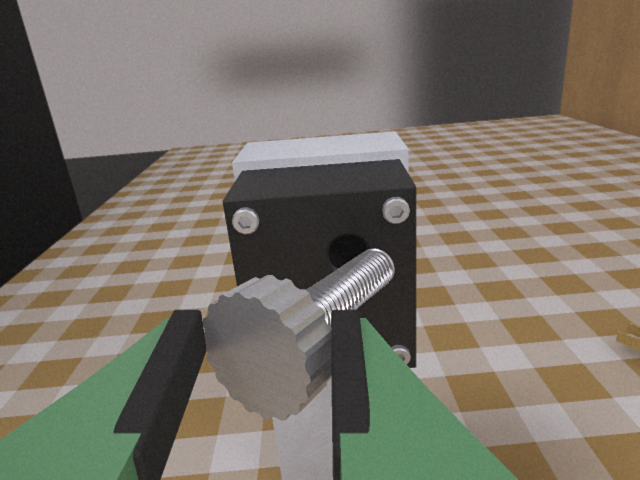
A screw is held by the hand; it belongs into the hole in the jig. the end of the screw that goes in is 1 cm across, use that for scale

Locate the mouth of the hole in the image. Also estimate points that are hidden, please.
(348, 254)
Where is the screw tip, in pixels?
(377, 266)
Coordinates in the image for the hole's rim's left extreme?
(328, 257)
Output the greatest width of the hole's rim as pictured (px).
40 px
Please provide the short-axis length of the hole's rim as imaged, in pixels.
36 px
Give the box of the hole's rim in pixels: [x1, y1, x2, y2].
[328, 236, 368, 272]
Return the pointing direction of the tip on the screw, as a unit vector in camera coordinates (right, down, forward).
[0.53, -0.28, 0.80]
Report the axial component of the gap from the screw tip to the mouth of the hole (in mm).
8.4 mm
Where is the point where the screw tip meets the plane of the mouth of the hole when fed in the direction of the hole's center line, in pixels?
(374, 252)
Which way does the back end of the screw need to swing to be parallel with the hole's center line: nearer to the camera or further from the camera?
further
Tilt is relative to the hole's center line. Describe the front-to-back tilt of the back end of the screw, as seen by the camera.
Leaning toward the camera
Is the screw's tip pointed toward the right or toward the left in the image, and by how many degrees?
Toward the right, 31°
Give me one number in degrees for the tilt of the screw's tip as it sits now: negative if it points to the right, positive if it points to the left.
-31°
